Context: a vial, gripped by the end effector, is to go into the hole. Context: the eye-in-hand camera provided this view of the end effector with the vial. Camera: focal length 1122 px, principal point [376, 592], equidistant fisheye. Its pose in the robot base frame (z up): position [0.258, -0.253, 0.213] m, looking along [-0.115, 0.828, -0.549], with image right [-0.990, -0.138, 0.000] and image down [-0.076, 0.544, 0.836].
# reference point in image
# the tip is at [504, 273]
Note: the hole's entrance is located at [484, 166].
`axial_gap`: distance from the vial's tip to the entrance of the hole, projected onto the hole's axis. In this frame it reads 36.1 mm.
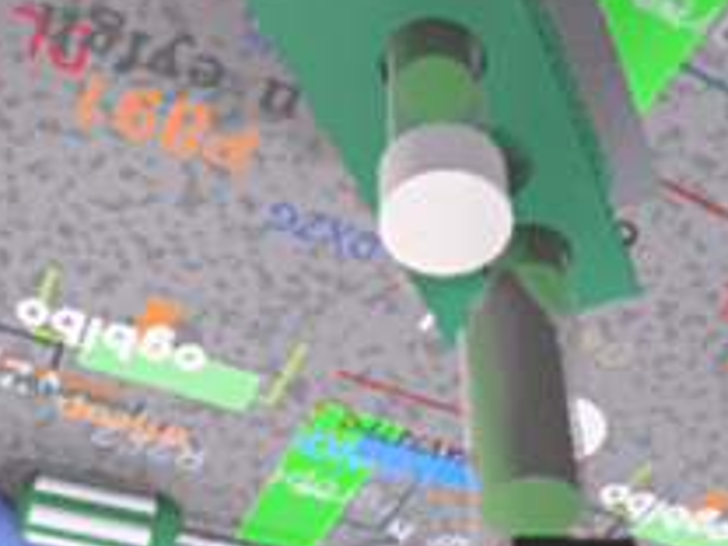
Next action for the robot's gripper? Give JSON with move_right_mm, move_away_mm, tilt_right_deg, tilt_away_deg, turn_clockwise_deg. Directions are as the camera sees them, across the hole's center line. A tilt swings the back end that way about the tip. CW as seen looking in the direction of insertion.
{"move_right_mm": -1.2, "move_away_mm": 6.8, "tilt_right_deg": 0, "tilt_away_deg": 0, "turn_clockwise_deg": 0}
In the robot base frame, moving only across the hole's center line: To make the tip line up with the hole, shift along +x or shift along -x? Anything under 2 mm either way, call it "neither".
neither
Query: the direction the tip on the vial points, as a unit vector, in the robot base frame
[0.00, 0.00, -1.00]
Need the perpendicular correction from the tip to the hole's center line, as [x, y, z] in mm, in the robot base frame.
[-0.9, 6.8, 0.0]
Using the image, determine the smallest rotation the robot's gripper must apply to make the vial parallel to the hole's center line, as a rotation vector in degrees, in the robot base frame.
[0, 0, 0]
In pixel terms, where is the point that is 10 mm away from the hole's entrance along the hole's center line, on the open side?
[488, 202]
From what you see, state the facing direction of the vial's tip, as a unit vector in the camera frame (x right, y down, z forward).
[0.00, -0.84, 0.55]
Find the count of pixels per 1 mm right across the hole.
6.0
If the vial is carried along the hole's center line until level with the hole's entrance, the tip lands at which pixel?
[486, 133]
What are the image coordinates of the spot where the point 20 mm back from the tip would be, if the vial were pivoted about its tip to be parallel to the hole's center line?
[516, 374]
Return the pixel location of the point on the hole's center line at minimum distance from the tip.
[500, 309]
